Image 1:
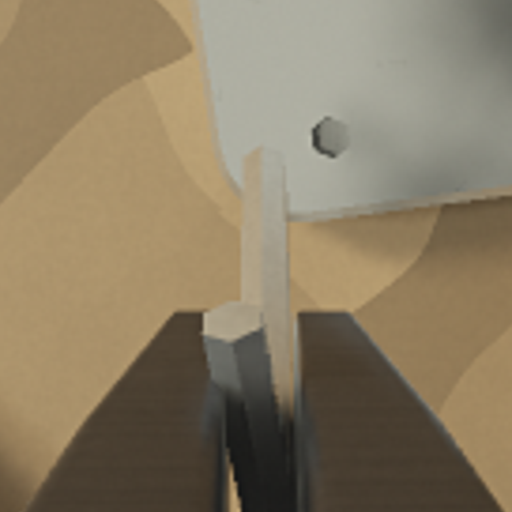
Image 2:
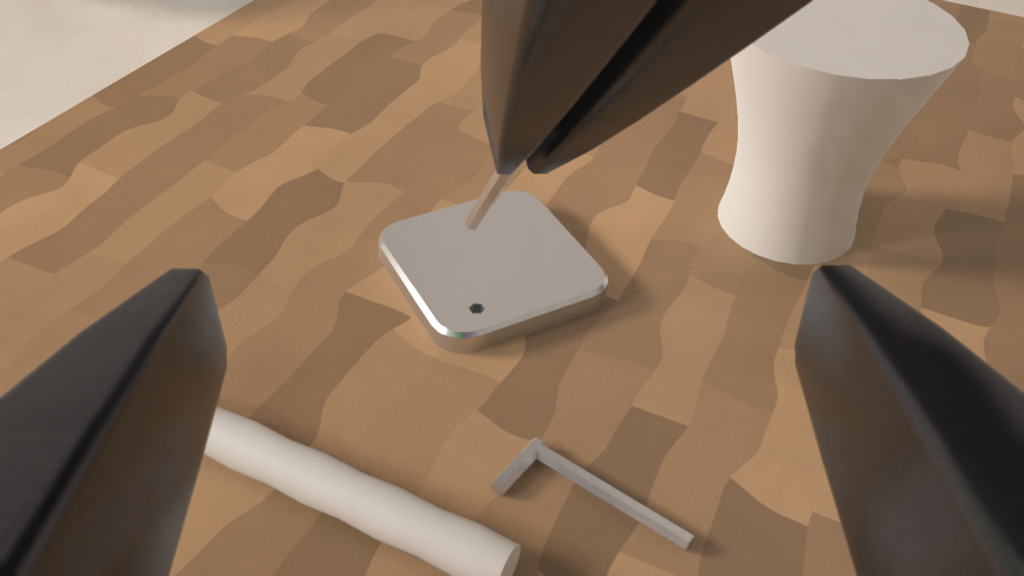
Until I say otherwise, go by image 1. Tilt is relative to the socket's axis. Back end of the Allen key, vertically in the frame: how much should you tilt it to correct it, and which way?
26.1°, up
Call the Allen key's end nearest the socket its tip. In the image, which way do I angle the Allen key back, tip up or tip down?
Tip down
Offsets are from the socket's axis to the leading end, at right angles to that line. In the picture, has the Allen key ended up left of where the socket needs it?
Yes
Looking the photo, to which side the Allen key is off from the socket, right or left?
Left
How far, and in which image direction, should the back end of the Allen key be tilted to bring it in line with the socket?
9.6° to the left
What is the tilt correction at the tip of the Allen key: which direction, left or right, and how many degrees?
Right, 9.6°
